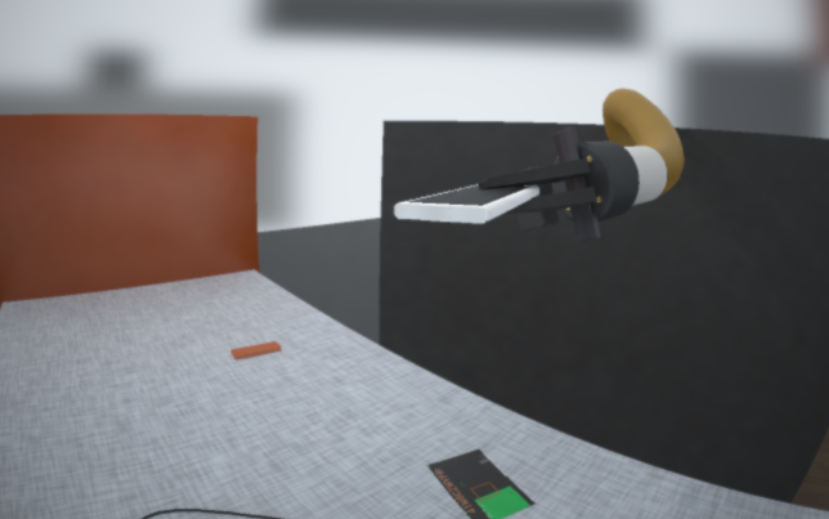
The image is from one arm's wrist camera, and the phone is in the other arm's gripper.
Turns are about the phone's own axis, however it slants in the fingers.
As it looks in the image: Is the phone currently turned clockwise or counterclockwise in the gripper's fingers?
Clockwise

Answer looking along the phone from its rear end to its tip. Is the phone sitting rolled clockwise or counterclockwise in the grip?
Counterclockwise

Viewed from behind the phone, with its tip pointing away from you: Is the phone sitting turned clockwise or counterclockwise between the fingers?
Counterclockwise
